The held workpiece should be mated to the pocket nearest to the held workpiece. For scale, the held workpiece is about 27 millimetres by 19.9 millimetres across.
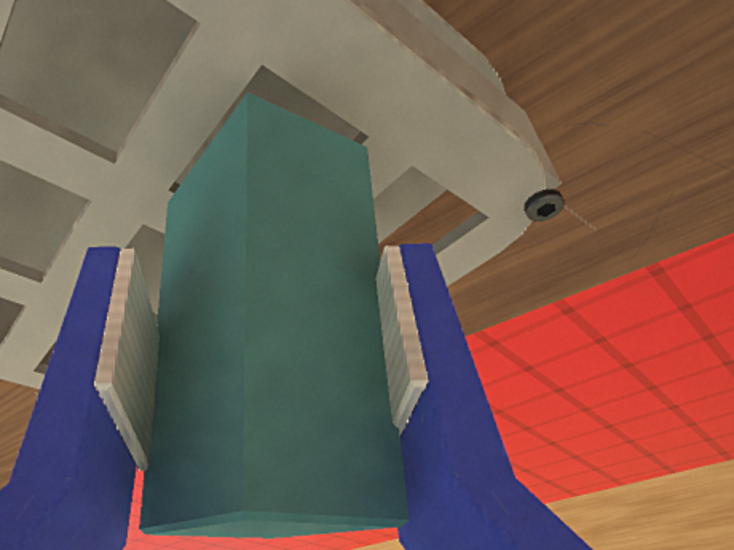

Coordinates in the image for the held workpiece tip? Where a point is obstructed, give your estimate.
(260, 173)
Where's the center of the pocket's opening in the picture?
(263, 164)
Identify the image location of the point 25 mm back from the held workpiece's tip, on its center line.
(260, 319)
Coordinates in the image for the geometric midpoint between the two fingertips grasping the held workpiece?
(260, 304)
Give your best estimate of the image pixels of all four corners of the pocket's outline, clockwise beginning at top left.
(262, 64), (369, 136), (265, 238), (168, 190)
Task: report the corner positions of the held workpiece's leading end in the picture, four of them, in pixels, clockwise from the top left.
(249, 94), (360, 144), (268, 229), (173, 198)
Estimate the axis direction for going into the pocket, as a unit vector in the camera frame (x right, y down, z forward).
[-0.01, -0.80, 0.60]
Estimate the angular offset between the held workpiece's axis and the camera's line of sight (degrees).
50
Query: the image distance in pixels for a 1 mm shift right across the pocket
6.1
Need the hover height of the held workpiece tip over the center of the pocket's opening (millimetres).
4
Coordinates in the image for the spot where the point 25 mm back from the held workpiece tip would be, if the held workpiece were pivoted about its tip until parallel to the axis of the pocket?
(262, 300)
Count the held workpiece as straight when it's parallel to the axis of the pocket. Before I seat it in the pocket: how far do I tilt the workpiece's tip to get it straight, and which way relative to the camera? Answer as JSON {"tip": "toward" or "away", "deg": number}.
{"tip": "away", "deg": 11}
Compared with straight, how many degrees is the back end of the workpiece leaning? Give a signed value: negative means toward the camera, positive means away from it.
+11°
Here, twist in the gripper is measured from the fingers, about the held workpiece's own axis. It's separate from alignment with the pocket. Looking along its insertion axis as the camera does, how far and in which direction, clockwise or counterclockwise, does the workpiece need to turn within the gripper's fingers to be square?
It needs to turn 31° counterclockwise in the fingers.
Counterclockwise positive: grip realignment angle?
+31°
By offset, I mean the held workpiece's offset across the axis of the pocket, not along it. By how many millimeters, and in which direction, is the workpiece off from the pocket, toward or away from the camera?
2 mm toward the camera
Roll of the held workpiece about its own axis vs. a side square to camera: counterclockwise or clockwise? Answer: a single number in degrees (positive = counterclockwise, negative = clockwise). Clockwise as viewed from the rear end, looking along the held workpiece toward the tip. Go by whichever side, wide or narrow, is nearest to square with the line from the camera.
-31
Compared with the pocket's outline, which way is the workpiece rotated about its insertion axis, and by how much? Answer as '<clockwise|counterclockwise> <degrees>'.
counterclockwise 5
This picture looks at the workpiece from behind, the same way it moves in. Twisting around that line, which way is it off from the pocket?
Counterclockwise.
